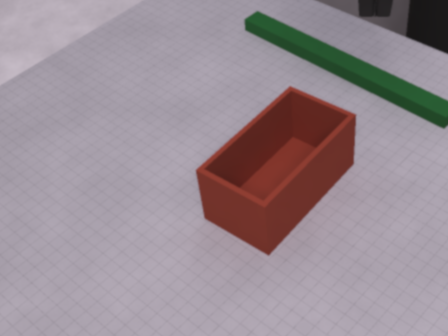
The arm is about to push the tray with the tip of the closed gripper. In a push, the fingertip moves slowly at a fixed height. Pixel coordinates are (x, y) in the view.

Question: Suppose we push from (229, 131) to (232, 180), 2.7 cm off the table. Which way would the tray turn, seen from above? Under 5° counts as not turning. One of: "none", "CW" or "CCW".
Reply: CCW
